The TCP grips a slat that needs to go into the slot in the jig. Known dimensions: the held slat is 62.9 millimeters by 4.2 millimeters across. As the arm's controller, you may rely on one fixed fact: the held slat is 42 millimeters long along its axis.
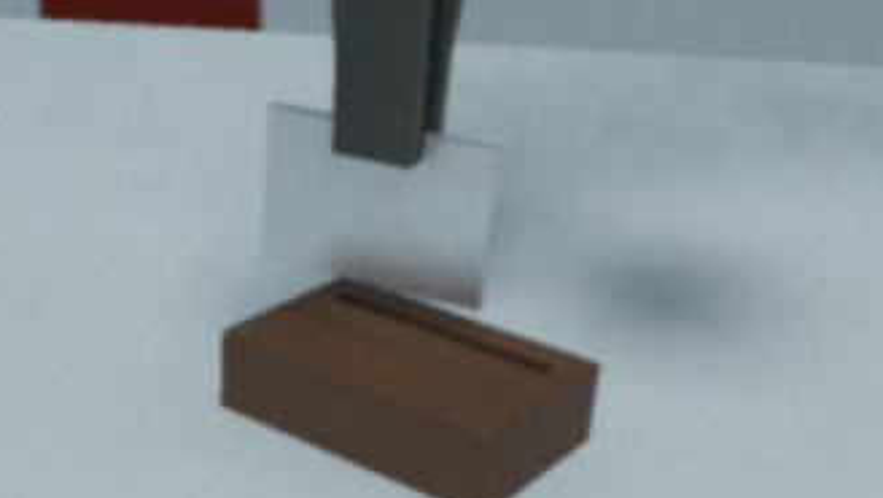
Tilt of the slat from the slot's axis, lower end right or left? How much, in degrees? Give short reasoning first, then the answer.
Lower end at (369, 280)
30 mm back along its center line: (378, 170)
If it were straight, that would be at (378, 170)
The difference has a component of 0.0 px left
At about 4.0 px/mm, that's 0.0 / 4.0 = 0.0 mm
Its back end leans asin(0.0 / 30) = 0° that way
=> 0°
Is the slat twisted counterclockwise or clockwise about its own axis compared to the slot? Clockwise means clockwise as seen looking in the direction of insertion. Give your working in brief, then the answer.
Across its lower end, its midline runs from (265, 254) to (482, 309)
Matched to the slot, that would run from (276, 248) to (472, 316)
So it's rolled about 9° counterclockwise
=> Counterclockwise
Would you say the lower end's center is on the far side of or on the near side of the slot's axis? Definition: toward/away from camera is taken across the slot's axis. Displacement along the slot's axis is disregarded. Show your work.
Lower end at (369, 280), slot at (439, 331)
Gap along the axis ≈ 6.2 mm
Pushed straight in, it lands at (368, 302)
Its miss has a component of 22.3 px to the far side
Scale that way ≈ 1.59 px/mm
Offset = 22.3 / 1.59 = 14.0 mm
=> Far side
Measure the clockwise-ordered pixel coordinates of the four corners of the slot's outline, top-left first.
(332, 298), (344, 292), (556, 367), (545, 374)
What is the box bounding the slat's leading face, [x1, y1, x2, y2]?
[261, 251, 485, 312]
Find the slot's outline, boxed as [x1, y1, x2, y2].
[332, 292, 556, 374]
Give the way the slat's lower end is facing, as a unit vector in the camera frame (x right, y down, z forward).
[-0.04, 0.90, 0.44]
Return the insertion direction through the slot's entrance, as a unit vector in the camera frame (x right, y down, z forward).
[-0.04, 0.90, 0.44]
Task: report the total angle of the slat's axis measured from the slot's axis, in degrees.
0
